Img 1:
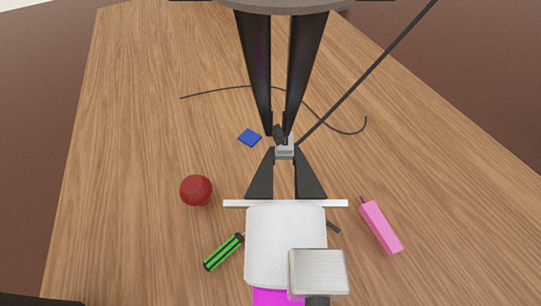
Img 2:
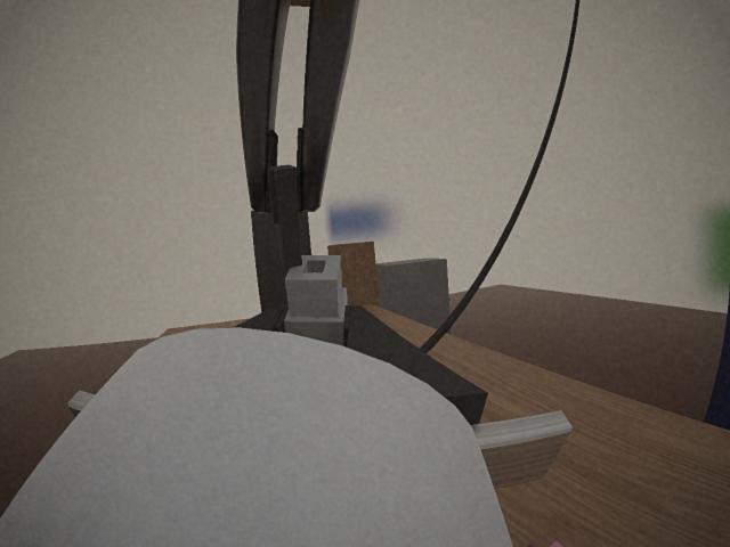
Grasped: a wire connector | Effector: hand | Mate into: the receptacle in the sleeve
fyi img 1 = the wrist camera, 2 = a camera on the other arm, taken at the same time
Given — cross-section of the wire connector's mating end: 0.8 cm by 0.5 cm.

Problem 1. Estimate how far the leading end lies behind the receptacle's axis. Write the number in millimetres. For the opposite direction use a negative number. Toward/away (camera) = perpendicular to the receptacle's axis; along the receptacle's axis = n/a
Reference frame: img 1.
-2
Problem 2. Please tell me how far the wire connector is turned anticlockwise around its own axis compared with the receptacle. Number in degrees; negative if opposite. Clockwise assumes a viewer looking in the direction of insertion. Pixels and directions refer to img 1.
26.1
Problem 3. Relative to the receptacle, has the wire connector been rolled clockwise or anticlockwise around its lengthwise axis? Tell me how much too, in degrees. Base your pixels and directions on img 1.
26.1° anticlockwise
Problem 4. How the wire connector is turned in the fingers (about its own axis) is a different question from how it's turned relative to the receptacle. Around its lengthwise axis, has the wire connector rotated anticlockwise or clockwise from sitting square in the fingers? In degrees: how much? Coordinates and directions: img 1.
26.1° anticlockwise
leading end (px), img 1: [277, 141]
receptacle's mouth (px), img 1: [285, 140]
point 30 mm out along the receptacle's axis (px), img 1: [287, 127]
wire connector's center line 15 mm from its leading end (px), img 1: [277, 135]
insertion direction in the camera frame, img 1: [0.00, 0.26, 0.97]
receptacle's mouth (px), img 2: [314, 266]
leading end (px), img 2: [290, 262]
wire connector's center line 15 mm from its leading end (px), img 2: [286, 211]
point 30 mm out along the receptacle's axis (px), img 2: [309, 161]
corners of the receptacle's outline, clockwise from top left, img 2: [307, 260], [326, 260], [323, 272], [302, 272]
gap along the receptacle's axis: 2 mm
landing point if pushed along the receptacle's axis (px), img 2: [291, 267]
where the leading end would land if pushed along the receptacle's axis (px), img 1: [277, 141]
